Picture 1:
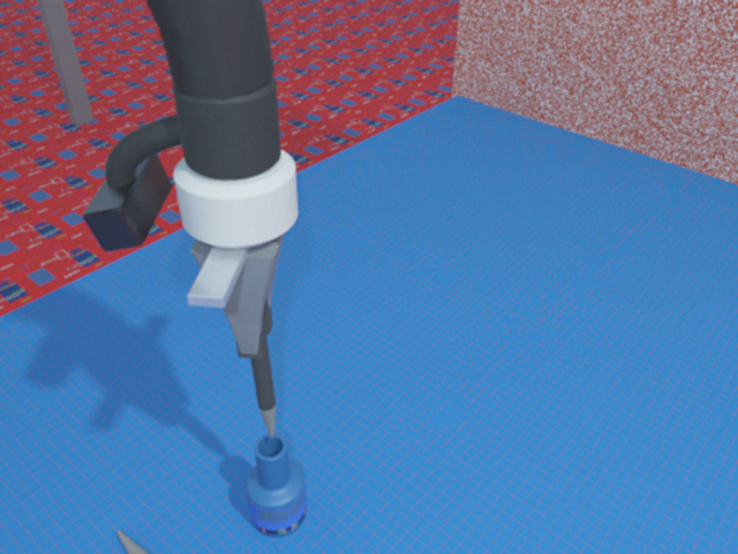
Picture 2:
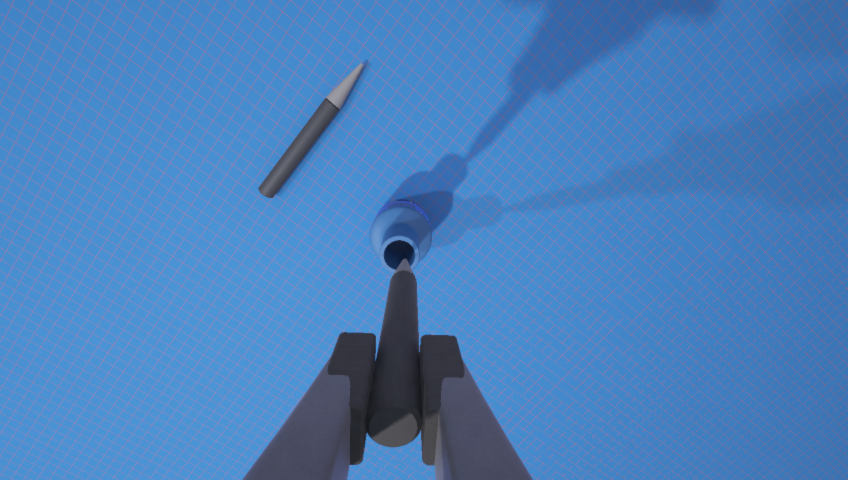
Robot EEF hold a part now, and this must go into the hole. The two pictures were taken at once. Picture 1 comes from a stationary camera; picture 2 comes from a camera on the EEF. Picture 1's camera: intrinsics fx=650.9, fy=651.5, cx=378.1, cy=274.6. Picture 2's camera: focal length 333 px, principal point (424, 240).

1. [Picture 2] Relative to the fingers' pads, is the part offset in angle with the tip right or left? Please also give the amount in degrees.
1° right
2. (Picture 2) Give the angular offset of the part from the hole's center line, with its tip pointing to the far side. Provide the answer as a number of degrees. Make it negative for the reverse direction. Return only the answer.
1
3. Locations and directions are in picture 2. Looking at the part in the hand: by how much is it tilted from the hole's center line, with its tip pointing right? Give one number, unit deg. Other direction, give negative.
1
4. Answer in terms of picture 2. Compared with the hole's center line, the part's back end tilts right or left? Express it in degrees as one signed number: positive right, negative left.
-1
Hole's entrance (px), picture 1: (270, 446)
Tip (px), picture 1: (271, 436)
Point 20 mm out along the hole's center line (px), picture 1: (268, 427)
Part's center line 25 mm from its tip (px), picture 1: (268, 412)
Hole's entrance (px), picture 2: (399, 255)
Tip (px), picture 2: (404, 260)
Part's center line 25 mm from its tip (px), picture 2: (403, 277)
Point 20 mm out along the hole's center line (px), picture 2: (398, 267)
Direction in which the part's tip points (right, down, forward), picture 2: [-0.03, -0.23, 0.97]
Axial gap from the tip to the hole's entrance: 6.5 mm
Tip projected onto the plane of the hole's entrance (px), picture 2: (405, 257)
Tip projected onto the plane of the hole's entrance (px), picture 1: (272, 443)
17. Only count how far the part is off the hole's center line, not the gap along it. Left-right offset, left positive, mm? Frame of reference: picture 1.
-1.6 mm
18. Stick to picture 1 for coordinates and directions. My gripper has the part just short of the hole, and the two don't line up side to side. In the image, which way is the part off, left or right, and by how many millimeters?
Right, 1.6 mm
